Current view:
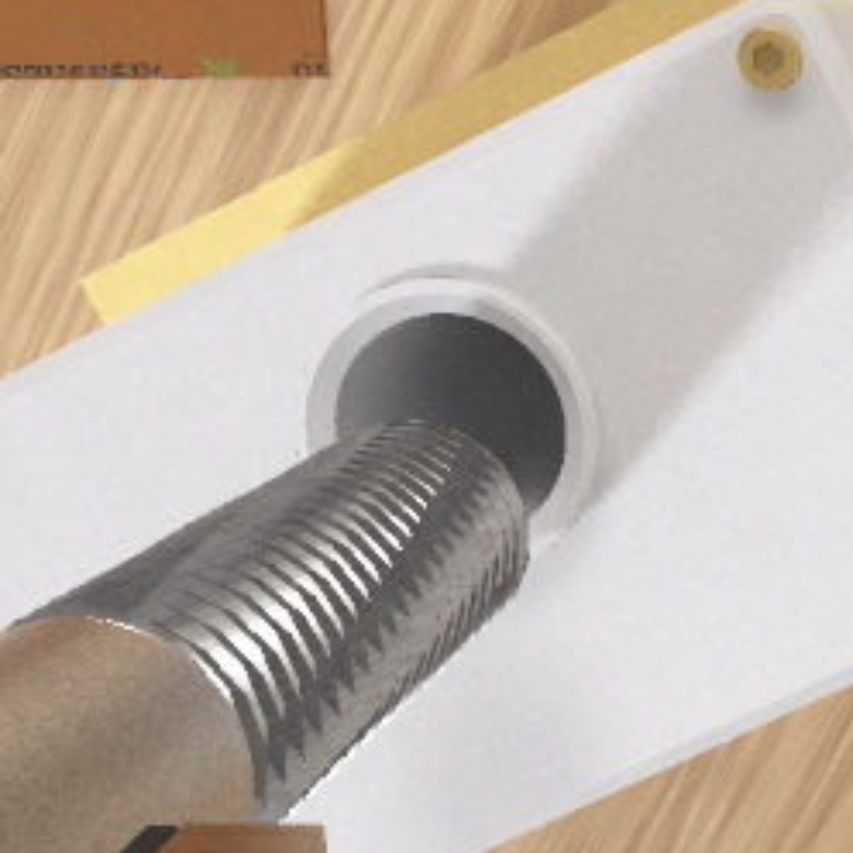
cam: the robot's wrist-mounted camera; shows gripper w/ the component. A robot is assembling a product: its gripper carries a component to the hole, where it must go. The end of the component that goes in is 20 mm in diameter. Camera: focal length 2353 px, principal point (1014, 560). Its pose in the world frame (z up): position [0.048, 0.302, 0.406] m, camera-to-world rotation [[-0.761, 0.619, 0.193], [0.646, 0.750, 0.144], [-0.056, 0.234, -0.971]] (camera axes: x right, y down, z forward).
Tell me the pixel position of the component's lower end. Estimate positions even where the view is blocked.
(419, 529)
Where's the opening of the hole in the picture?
(443, 434)
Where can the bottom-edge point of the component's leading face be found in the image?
(425, 631)
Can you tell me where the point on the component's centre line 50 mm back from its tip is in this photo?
(187, 702)
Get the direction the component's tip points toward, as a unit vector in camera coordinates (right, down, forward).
[0.06, -0.24, 0.97]
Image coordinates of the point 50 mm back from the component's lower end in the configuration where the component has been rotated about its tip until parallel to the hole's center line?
(187, 700)
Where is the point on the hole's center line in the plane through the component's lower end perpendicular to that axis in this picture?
(405, 458)
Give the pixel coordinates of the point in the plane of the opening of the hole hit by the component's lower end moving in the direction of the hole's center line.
(456, 502)
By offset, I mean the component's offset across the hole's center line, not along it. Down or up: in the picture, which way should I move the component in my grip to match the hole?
up
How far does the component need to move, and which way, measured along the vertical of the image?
6.2 mm toward the top
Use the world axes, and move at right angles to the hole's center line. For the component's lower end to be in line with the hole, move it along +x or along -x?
-x
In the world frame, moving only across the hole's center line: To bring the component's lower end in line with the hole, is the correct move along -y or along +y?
-y
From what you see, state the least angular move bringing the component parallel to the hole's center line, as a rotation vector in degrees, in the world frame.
[0, 0, 0]
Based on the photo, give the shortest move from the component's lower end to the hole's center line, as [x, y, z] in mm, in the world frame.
[-3.4, -5.3, 0.0]
